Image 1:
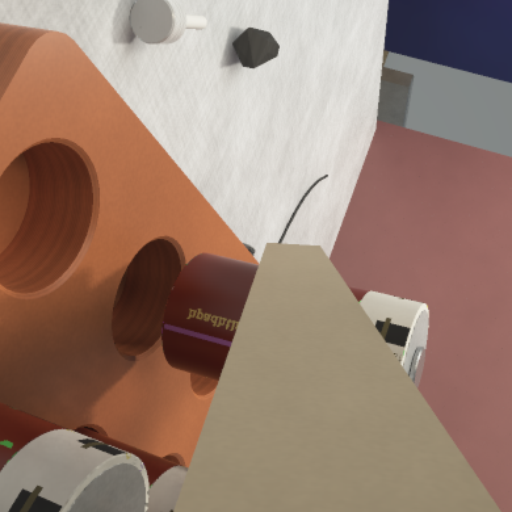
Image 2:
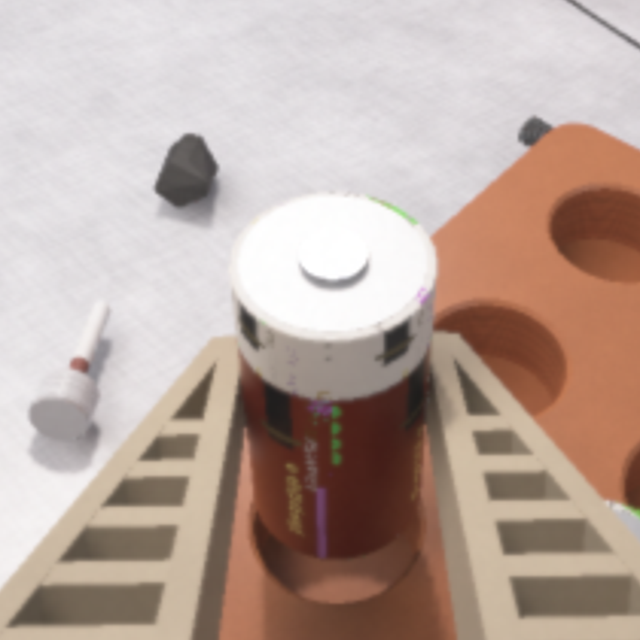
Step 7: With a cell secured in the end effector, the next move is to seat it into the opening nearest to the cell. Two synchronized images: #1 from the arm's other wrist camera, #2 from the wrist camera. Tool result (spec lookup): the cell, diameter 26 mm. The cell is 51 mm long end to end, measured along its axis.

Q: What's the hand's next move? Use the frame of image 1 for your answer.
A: It's lined up and straight, so push it straight in.
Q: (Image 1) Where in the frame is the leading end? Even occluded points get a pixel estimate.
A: [192, 310]
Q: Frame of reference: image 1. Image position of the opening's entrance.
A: [151, 298]
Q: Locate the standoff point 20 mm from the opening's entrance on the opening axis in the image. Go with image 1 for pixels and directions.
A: [229, 321]
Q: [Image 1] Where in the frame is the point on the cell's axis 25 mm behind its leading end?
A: [296, 337]
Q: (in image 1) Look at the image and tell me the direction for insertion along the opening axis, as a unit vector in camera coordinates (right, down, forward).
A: [-0.91, -0.20, 0.36]
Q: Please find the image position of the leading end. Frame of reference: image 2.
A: [337, 484]
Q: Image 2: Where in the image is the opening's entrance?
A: [337, 520]
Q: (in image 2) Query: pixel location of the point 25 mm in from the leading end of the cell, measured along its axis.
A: [335, 384]
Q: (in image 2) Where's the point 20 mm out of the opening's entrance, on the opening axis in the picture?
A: [337, 451]
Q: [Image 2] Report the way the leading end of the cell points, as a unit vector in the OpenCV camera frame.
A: [0.00, 0.74, 0.67]
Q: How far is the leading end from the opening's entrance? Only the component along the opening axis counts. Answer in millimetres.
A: 10.6 mm
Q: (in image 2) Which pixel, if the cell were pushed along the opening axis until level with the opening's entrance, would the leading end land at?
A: [337, 519]
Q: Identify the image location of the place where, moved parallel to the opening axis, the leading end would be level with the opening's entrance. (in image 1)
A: [152, 298]
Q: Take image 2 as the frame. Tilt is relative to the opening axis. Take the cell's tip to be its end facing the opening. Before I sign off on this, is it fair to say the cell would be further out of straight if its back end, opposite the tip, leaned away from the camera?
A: Yes
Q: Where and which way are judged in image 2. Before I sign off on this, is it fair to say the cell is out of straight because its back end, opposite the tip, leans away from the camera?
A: Yes
